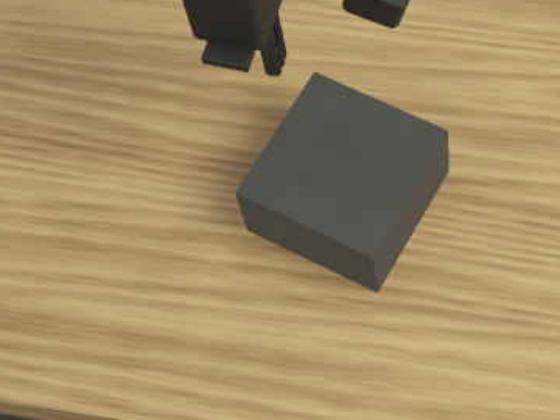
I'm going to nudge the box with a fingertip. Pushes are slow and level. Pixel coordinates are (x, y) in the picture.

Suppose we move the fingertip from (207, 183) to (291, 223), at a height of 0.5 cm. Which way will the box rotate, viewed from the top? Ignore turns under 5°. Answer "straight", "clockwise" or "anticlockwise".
anticlockwise

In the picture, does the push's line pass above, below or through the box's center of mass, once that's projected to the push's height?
Below it

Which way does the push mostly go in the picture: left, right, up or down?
right
